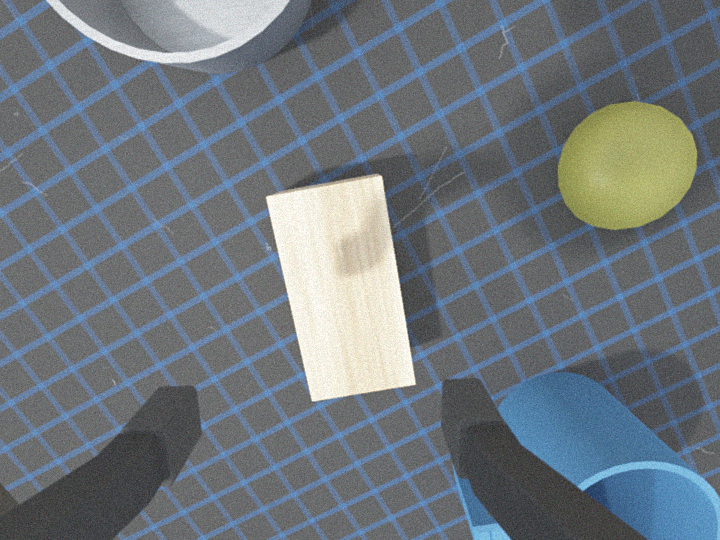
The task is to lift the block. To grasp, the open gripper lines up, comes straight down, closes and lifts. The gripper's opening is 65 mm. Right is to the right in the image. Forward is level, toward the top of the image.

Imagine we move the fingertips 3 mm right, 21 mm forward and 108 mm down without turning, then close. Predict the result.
It's held firmly, and lifts cleanly.
